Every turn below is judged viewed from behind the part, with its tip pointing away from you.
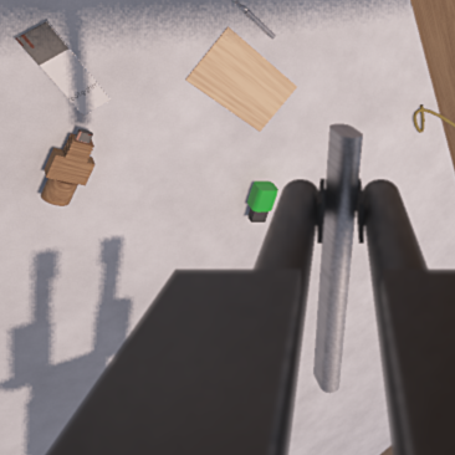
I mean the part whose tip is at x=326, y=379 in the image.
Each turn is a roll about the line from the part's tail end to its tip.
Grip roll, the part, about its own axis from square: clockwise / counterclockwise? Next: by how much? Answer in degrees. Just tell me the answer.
Counterclockwise, 23°
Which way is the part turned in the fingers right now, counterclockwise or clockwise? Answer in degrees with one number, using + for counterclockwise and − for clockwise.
23
